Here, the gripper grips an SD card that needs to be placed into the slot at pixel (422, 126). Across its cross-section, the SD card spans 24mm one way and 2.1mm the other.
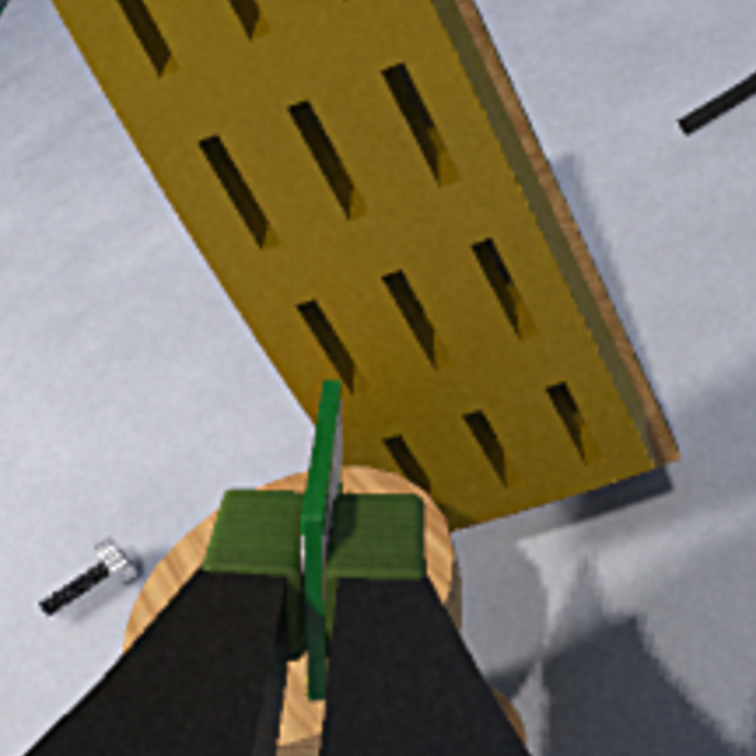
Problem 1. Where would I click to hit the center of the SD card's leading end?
(333, 464)
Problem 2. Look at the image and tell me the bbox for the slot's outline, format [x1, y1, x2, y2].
[380, 61, 462, 188]
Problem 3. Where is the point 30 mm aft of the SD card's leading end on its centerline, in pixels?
(315, 604)
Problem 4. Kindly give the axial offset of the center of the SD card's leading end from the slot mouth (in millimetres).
78 mm
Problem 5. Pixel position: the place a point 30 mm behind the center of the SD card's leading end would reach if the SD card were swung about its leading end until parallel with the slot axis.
(313, 658)
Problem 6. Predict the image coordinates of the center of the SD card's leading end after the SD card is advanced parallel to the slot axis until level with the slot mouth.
(364, 154)
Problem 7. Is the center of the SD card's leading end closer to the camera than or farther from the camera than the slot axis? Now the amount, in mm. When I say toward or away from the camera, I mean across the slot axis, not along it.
Farther, 6 mm
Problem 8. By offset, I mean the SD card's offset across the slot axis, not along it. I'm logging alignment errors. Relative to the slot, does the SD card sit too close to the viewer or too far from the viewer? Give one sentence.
It sits too far from the viewer.
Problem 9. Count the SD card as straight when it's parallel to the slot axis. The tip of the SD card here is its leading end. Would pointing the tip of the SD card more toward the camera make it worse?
No
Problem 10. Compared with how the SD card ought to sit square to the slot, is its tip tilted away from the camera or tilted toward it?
Away from the camera
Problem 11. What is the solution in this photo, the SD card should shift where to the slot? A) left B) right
B
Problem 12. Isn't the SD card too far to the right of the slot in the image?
No
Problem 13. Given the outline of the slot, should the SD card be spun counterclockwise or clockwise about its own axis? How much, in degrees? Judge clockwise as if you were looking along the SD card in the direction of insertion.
Counterclockwise, 24°
